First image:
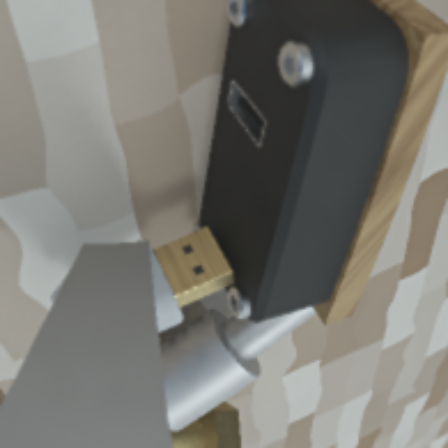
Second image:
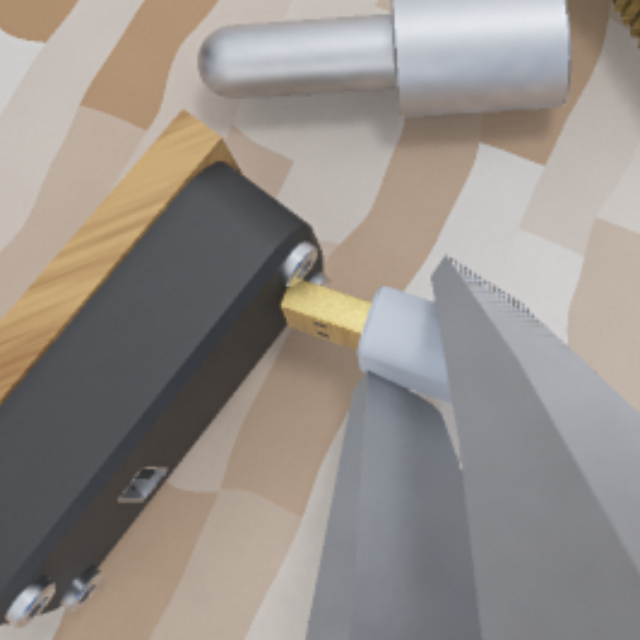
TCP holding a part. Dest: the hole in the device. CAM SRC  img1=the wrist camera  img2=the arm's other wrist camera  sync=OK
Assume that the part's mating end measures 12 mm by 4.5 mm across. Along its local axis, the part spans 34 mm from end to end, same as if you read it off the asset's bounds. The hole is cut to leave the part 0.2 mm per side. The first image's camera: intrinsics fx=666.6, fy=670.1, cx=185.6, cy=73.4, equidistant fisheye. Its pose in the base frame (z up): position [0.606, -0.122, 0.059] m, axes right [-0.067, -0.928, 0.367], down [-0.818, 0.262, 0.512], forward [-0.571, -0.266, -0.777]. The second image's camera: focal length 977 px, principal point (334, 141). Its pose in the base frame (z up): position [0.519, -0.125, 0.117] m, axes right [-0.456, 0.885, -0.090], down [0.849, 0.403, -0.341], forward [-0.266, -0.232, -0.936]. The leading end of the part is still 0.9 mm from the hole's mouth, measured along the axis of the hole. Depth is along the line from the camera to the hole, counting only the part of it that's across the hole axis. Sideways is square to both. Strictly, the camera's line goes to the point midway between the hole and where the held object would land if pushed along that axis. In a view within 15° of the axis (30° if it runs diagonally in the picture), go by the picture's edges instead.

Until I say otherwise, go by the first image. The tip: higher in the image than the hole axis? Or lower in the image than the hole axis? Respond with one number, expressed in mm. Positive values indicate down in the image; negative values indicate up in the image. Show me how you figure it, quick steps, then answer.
Tip at (221, 253), hole at (246, 112)
Gap along the axis ≈ 0.9 mm
Pushed straight in, it lands at (225, 252)
Its miss has a component of 133.6 px down in the image
Scale that way ≈ 5.5 px/mm
Offset = 133.6 / 5.5 = 24.3 mm
Final answer: 24.3
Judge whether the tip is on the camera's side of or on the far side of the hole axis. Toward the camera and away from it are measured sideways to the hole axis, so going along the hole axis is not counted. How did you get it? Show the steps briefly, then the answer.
The first image: tip at (221, 253), hole at (246, 112)
The second image: tip at (289, 301), hole at (143, 484)
Let g be the gap along the axis, d the offset away from the first image's camera, and s the offset downward in the first image
s ≈ 24.3 mm
In the first image it looks 8.4 mm out along the axis: 0.9 g + 0.44 d - 0.05 s = 8.4
In the second image it looks -30.7 mm across the axis (down is positive): -0.81 d - 0.59 s = -30.7
Solving: g = 0.8 mm, d = 20.2 mm
Final answer: far side
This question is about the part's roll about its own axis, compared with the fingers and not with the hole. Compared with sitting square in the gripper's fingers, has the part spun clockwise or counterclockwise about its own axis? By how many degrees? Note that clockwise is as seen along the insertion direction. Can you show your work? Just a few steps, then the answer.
Across its tip, its midline runs from (209, 231) to (234, 277)
Square in the fingers, that would run from (212, 240) to (231, 267)
So it's rolled about 27° clockwise
Final answer: clockwise, 27°
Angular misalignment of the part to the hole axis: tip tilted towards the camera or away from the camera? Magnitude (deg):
towards, 13°
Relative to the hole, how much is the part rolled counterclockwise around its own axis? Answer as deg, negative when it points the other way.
-5
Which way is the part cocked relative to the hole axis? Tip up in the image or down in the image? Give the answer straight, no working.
up
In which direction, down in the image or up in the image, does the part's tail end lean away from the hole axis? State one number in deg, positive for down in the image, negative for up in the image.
13
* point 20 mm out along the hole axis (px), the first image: (133, 128)
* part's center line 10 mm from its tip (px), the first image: (174, 274)
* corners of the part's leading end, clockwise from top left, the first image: (207, 225), (233, 271), (235, 282), (210, 237)
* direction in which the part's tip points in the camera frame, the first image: [0.91, -0.37, 0.18]
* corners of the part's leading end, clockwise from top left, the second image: (291, 274), (298, 298), (288, 327), (279, 305)
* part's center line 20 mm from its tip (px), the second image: (424, 348)
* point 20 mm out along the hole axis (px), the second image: (254, 583)
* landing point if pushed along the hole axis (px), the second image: (284, 298)
